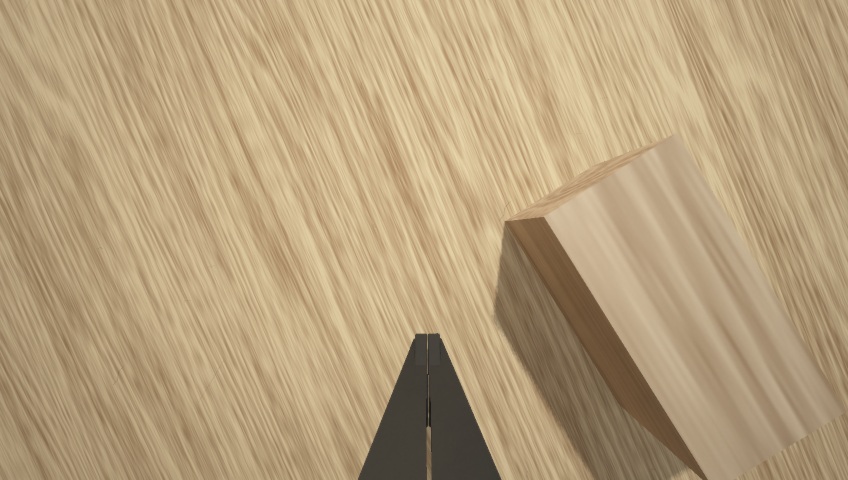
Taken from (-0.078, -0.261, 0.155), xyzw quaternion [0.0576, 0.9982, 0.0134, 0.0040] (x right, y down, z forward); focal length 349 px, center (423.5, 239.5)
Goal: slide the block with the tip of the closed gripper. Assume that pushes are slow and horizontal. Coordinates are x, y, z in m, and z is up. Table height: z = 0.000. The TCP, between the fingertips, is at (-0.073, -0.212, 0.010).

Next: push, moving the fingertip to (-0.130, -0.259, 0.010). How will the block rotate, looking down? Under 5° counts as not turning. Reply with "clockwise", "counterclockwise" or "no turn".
clockwise
